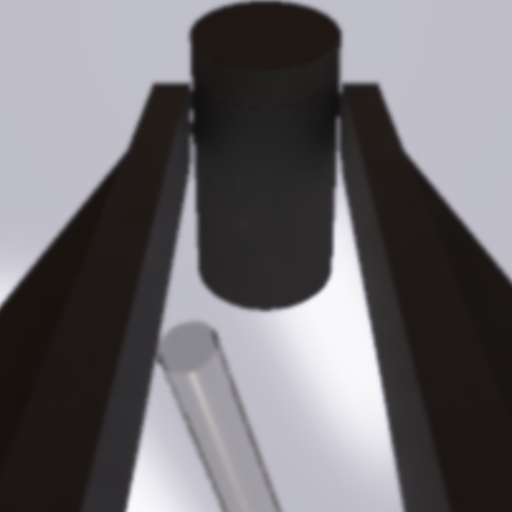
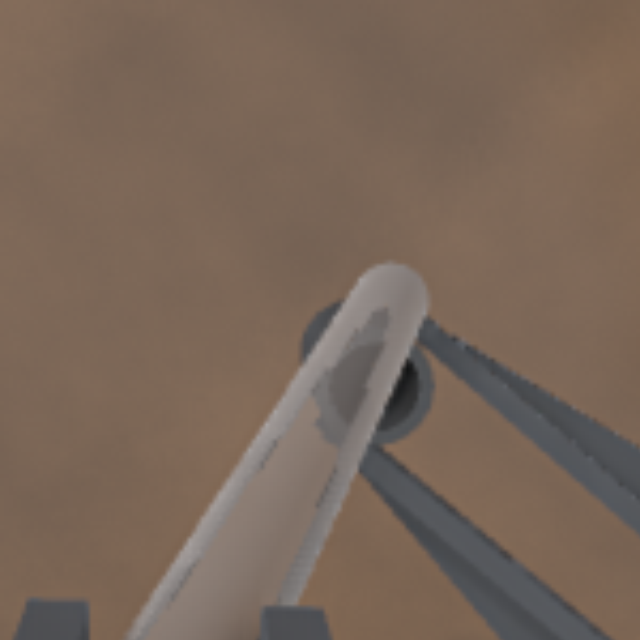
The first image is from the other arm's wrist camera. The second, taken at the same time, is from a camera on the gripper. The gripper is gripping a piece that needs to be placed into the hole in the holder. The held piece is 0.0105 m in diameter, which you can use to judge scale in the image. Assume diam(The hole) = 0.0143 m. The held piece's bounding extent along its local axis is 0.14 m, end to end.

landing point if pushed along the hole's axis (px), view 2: (371, 277)
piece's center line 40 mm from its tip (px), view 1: (244, 490)
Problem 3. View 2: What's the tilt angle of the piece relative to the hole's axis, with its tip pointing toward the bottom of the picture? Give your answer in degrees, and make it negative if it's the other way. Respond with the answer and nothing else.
-5
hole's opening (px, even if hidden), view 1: (265, 263)
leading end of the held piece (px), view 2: (391, 299)
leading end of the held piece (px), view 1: (187, 346)
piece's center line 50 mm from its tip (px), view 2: (338, 395)
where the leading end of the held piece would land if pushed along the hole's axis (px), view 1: (181, 209)
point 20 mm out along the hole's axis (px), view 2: (388, 412)
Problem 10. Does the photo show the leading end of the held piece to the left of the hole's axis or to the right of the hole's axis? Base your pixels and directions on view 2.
left
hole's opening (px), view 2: (374, 388)
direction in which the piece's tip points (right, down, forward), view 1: [-0.22, -0.83, -0.52]
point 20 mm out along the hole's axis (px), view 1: (265, 371)
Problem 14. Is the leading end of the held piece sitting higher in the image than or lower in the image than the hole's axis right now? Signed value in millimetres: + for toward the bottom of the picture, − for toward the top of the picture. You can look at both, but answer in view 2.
-18
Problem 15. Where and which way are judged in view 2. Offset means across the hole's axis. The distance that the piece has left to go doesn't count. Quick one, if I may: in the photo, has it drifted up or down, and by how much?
Up, 18 mm
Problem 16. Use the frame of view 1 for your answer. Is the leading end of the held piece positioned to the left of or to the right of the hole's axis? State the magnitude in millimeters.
left, 12 mm
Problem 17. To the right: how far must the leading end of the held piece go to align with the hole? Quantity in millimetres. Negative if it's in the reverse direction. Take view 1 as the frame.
12
